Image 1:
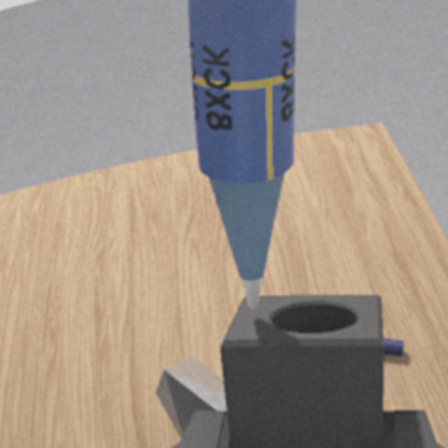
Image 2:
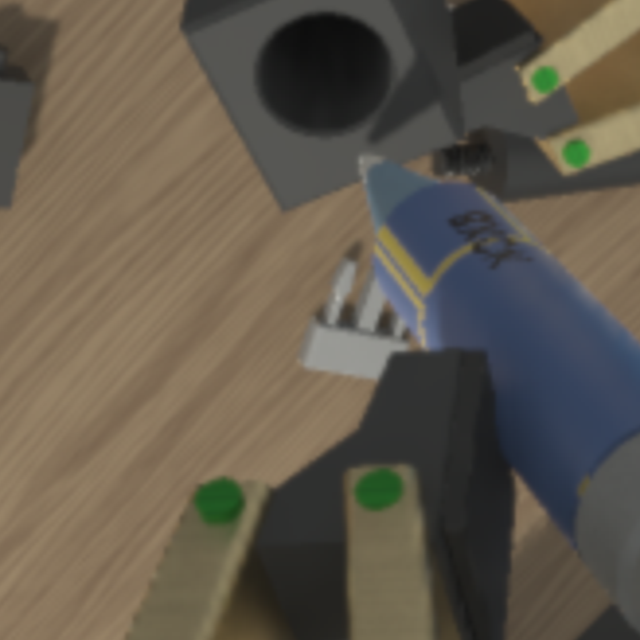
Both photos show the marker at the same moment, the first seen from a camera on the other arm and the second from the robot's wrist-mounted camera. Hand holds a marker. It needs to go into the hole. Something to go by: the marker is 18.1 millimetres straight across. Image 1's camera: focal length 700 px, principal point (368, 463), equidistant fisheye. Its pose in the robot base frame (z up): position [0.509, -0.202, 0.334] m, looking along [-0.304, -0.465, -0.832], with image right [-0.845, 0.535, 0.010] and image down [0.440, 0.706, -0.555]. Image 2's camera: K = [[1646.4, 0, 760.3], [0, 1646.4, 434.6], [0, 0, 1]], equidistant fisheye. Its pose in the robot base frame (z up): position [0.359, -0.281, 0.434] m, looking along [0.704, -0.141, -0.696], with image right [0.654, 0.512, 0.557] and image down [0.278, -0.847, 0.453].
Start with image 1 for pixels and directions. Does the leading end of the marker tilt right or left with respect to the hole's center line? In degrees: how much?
1° left
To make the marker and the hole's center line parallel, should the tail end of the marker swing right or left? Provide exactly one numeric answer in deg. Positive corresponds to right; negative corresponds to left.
-1
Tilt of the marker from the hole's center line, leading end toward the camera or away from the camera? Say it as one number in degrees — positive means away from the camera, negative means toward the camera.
19
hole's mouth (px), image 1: (314, 316)
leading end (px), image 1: (253, 306)
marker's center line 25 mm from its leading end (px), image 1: (248, 207)
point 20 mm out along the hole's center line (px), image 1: (311, 227)
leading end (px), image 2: (365, 158)
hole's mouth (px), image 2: (325, 75)
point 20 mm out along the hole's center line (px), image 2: (323, 147)
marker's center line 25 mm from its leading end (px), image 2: (418, 221)
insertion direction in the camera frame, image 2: [-0.21, -0.65, 0.74]
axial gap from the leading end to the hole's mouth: 0.0027 m
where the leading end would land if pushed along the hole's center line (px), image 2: (365, 149)
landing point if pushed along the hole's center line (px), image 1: (254, 317)
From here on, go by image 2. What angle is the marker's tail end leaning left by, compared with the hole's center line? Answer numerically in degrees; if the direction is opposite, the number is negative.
-15
